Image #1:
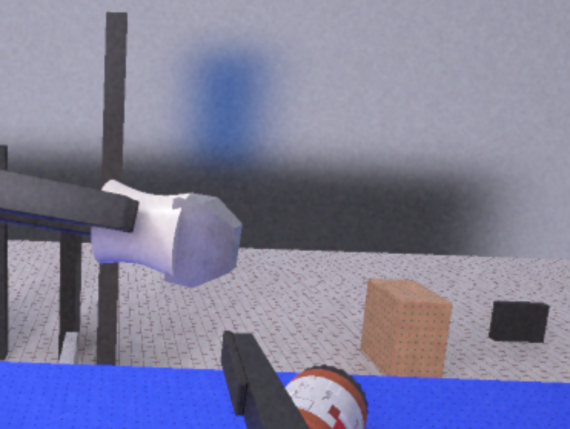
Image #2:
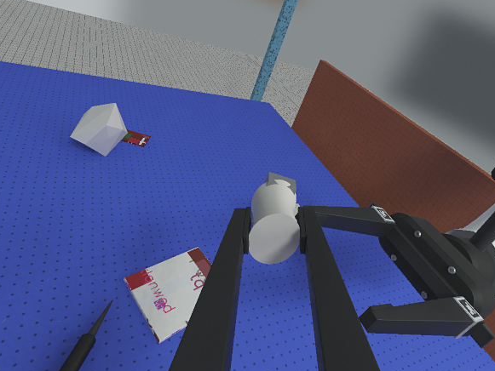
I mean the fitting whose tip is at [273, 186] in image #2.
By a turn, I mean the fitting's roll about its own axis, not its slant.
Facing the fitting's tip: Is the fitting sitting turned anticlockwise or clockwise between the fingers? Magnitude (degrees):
Anticlockwise, 20.0°
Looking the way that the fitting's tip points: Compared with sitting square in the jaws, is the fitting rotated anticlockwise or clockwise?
Clockwise
